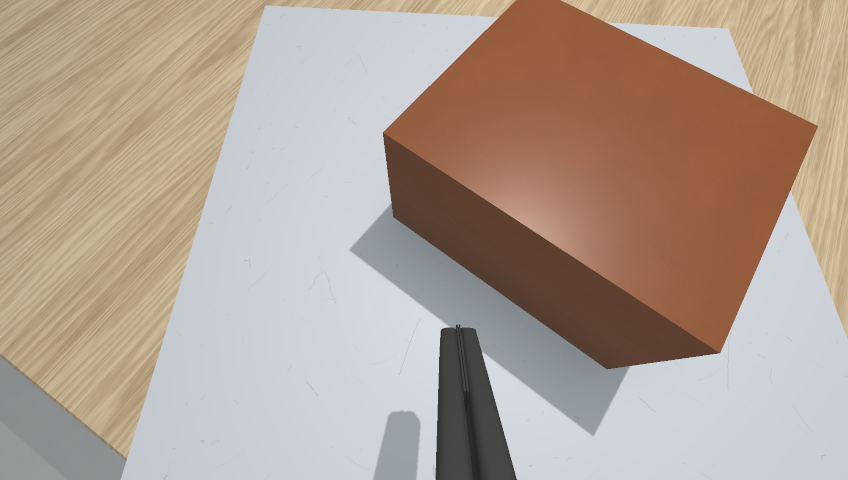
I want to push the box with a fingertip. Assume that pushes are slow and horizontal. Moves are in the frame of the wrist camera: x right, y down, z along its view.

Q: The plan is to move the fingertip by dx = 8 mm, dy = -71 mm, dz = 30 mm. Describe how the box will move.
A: It slides, and turns clockwise by about 15° (seen from above).

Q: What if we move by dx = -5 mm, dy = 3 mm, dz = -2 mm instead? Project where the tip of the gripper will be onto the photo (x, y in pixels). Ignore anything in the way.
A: (441, 347)

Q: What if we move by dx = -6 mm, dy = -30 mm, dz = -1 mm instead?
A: (439, 252)
